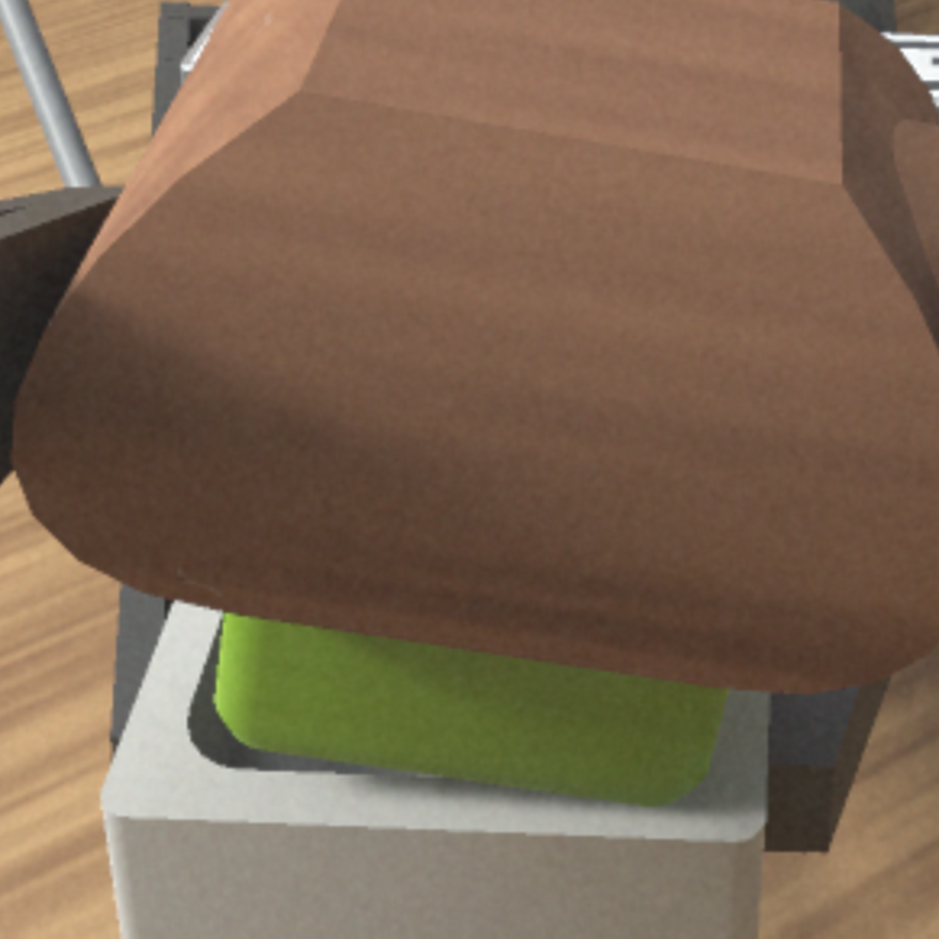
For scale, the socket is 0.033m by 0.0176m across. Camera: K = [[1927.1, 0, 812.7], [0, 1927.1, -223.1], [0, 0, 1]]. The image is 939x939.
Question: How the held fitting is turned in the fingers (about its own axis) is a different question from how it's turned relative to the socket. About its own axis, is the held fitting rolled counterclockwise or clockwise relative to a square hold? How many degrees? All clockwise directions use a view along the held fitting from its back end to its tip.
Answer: 0°
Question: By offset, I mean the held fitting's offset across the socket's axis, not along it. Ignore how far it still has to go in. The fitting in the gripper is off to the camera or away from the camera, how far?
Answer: To the camera, 4.0 mm.
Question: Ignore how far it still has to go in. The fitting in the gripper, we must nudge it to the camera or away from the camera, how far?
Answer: Away from the camera, 4.0 mm.
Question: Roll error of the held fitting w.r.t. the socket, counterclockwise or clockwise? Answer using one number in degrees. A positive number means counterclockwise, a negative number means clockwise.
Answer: 0
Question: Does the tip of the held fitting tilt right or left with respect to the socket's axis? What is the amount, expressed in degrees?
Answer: Left, 9°
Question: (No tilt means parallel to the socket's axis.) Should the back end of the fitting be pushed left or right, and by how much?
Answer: Left, 9°
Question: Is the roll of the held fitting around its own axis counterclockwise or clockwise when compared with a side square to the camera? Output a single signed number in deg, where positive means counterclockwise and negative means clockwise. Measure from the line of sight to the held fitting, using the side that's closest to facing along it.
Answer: -1
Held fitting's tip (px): [474, 681]
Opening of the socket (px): [464, 658]
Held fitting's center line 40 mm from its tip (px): [571, 158]
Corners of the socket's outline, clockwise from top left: [247, 542], [724, 563], [710, 789], [168, 766]
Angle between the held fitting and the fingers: 68°
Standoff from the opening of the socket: 2.4 mm
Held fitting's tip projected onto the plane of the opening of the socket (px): [475, 708]
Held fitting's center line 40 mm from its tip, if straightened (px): [459, 153]
